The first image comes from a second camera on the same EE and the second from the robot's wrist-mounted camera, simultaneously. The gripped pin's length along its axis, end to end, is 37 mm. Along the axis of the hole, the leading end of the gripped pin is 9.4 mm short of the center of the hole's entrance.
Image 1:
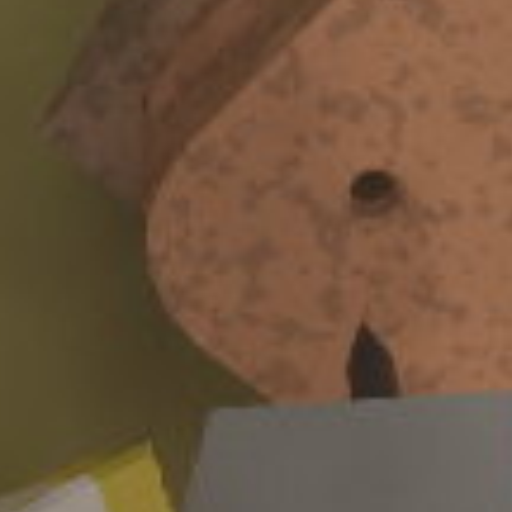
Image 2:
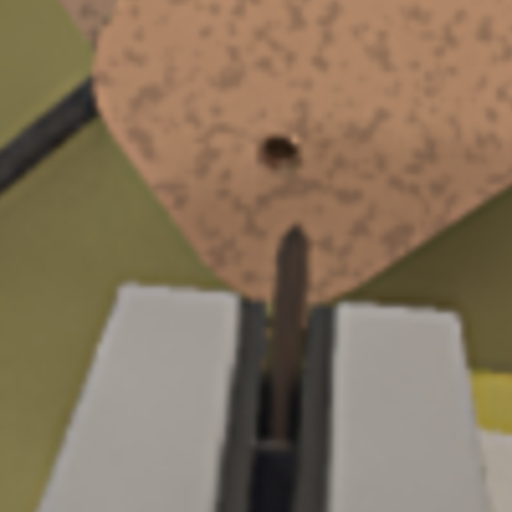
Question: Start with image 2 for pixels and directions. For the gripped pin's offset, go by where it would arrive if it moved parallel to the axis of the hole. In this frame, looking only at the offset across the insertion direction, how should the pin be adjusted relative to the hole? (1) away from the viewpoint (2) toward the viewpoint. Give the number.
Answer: 2
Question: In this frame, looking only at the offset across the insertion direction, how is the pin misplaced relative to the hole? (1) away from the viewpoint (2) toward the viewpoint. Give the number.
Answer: 1
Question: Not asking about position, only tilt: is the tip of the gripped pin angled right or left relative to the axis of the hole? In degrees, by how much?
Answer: 0°
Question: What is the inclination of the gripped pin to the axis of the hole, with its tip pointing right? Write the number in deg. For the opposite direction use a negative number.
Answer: 0
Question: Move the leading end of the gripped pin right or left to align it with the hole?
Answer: Left
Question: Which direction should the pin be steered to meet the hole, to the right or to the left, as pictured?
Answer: It should be steered to the left.
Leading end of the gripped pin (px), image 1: (362, 324)
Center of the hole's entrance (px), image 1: (374, 199)
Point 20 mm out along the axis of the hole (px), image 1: (419, 399)
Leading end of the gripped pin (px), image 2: (296, 225)
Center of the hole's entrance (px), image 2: (279, 154)
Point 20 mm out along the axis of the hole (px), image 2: (266, 258)
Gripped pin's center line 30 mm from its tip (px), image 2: (278, 431)
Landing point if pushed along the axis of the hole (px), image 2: (300, 178)
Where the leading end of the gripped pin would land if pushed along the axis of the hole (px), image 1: (344, 235)
